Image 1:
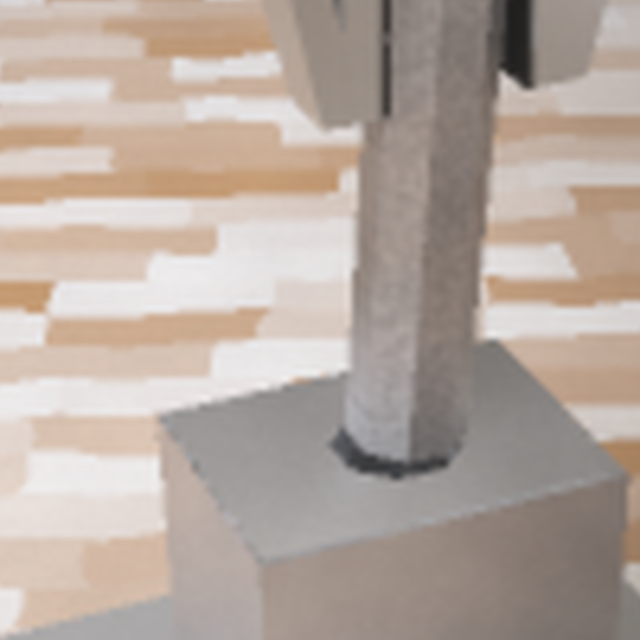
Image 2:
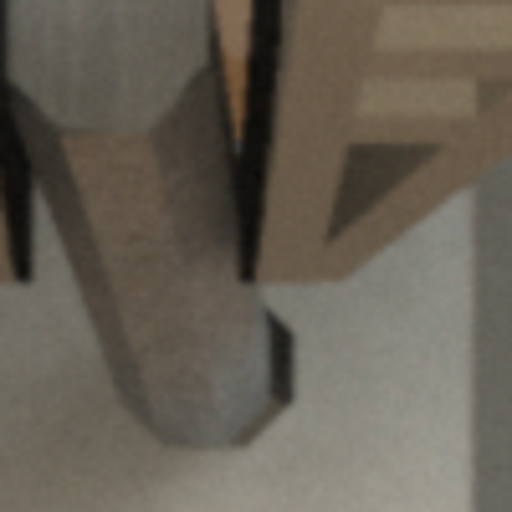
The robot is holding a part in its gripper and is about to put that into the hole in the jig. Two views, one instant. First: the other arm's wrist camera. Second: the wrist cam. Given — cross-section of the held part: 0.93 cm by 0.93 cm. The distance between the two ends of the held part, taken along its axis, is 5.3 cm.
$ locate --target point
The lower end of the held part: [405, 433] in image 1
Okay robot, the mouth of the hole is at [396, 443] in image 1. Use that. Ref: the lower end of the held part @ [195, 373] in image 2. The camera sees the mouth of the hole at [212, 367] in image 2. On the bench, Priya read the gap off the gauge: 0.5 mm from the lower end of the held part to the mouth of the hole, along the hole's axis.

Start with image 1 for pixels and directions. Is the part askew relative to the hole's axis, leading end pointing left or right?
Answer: Left
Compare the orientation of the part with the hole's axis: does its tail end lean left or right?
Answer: Right
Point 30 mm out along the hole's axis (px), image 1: [395, 97]
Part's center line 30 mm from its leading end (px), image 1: [431, 84]
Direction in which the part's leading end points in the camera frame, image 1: [-0.06, 0.81, 0.59]
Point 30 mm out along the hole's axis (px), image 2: [211, 204]
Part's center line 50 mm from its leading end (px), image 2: [110, 51]
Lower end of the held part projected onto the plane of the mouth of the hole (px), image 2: [195, 375]
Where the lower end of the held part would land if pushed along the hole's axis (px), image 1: [405, 438]
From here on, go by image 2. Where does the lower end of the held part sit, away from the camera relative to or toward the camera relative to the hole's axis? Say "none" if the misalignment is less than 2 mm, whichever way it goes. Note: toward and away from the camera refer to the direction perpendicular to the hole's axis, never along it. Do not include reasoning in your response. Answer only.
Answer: none
